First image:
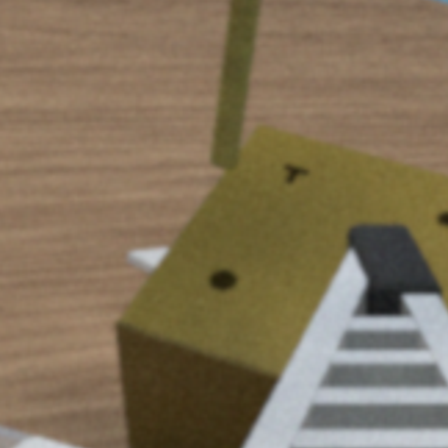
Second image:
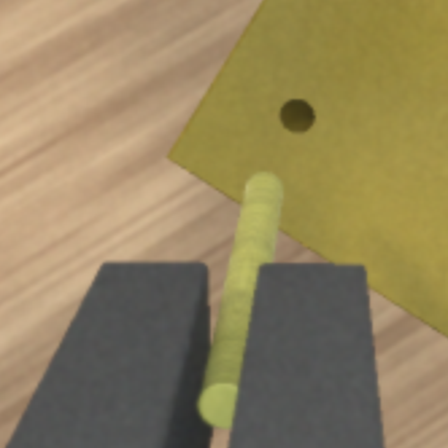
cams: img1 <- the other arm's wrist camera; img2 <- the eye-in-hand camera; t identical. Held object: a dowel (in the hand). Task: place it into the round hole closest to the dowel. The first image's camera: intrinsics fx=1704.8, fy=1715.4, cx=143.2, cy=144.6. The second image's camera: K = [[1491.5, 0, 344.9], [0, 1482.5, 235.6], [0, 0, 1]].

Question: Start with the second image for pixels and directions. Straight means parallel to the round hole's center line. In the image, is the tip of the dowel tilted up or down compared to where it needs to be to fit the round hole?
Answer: up
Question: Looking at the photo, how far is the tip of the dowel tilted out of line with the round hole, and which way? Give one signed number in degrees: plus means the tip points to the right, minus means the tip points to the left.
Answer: -8°
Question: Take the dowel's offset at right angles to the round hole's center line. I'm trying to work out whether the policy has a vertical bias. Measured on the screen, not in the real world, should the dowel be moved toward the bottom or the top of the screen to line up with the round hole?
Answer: Top
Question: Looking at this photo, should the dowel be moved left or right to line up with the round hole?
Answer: It should be moved left.
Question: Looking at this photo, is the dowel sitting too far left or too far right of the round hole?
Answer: It's sitting too far right.
